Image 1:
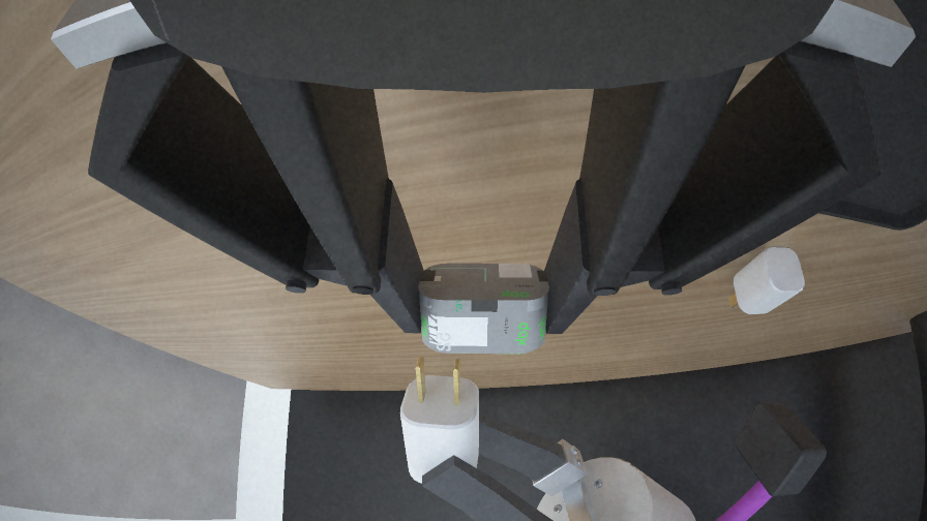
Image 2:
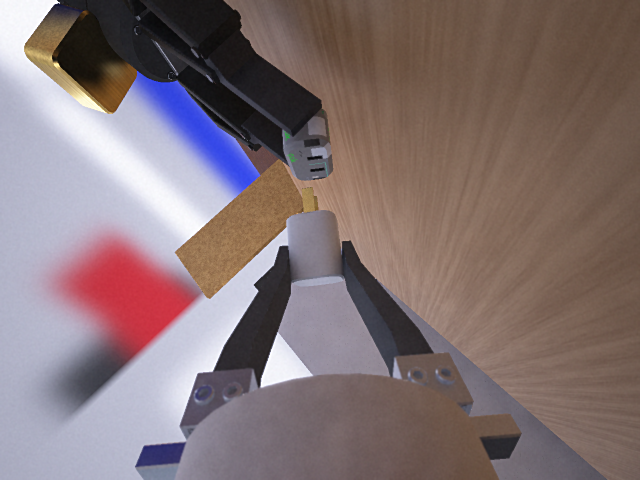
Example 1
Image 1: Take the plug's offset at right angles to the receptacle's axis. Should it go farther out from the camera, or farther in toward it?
Farther out from the camera, 5.5 mm.
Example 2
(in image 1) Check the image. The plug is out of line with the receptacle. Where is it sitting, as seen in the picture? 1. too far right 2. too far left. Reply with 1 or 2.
2
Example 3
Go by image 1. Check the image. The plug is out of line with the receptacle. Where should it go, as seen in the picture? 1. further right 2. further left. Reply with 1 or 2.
1
